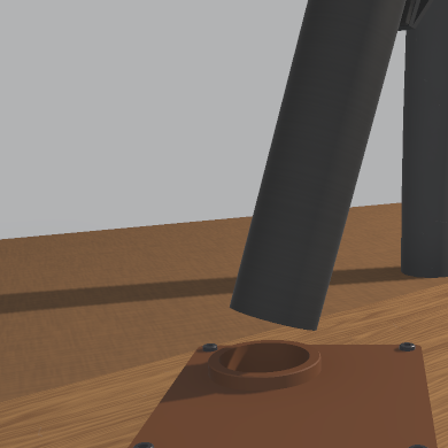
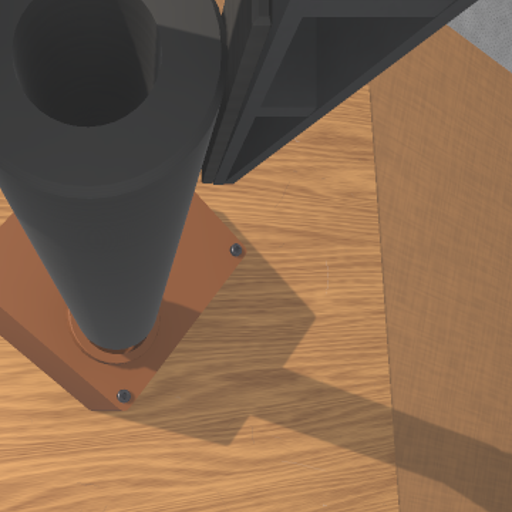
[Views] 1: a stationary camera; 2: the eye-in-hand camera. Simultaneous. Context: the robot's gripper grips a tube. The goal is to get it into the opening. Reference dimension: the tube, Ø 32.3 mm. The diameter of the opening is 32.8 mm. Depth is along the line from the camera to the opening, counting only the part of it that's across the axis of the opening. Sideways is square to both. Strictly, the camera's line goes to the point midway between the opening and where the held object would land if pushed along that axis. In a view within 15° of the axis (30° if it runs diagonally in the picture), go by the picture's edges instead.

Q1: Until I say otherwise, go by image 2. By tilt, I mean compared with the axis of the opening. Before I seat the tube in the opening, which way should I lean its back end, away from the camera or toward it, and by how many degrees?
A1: Away from the camera, by 17 degrees.
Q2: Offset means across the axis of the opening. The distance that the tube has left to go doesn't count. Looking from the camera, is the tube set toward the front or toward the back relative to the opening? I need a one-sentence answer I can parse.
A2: It is set toward the front.
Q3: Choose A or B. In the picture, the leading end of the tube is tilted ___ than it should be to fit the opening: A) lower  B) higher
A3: A
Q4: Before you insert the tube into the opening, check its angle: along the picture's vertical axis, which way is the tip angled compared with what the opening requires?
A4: Down
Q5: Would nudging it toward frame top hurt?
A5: Yes
